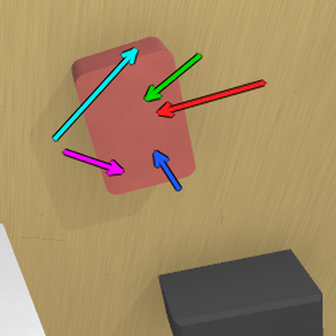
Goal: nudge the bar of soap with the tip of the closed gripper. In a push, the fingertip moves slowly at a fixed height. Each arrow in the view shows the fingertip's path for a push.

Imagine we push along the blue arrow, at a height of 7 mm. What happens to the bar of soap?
It slides along with almost no turn.
